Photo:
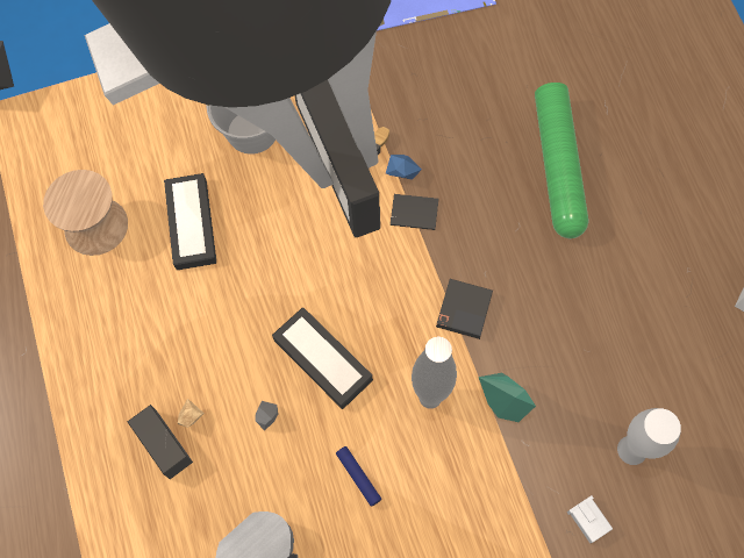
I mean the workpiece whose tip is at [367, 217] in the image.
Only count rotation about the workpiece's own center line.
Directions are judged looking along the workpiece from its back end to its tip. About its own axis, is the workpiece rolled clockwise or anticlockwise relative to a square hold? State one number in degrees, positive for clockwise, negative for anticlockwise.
-10

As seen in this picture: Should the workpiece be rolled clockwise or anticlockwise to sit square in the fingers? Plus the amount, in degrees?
10° anticlockwise

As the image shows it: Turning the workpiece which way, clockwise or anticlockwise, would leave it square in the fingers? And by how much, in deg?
10° anticlockwise
